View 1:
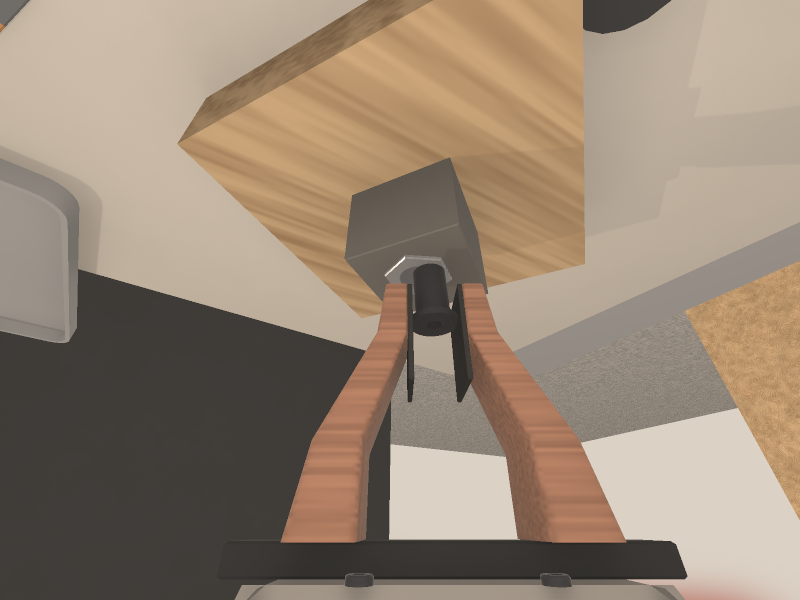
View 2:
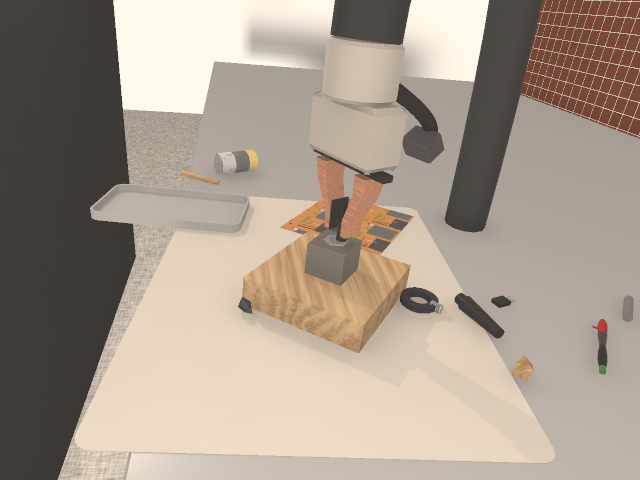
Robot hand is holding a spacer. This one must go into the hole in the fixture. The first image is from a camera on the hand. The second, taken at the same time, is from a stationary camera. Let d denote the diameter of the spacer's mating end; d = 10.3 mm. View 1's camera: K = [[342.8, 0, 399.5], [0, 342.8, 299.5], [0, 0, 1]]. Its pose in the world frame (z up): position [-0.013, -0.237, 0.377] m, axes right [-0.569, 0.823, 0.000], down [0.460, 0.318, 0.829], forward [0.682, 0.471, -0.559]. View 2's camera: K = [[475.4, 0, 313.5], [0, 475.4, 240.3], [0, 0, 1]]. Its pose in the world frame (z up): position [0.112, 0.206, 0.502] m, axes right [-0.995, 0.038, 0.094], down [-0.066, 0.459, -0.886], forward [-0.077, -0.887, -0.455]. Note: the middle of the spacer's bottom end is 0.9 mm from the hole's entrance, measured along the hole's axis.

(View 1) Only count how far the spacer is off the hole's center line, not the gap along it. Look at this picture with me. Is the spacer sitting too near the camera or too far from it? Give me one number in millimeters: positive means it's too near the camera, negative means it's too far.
+3.3 mm

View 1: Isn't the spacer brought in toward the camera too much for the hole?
Yes

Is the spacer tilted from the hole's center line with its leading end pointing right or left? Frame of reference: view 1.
Left

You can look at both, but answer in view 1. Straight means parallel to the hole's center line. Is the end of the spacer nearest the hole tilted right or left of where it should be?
left

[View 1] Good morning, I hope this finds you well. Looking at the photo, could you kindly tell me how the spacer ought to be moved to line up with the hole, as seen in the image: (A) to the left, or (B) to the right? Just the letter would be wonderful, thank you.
A

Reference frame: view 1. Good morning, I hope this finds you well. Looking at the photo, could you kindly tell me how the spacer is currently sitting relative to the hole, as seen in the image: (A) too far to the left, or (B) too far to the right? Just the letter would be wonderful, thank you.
B
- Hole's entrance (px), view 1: [418, 278]
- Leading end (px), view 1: [428, 273]
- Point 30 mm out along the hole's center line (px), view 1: [421, 362]
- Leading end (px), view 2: [341, 239]
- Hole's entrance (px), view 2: [336, 239]
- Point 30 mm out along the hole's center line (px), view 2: [339, 209]
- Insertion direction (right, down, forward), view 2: [-0.09, 0.89, 0.45]
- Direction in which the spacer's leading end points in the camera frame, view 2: [-0.11, 0.87, 0.48]
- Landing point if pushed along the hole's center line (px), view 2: [341, 240]
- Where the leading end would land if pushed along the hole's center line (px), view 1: [428, 271]

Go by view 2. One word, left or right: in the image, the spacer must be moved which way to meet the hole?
left

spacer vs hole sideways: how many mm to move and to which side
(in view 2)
4.8 mm, left
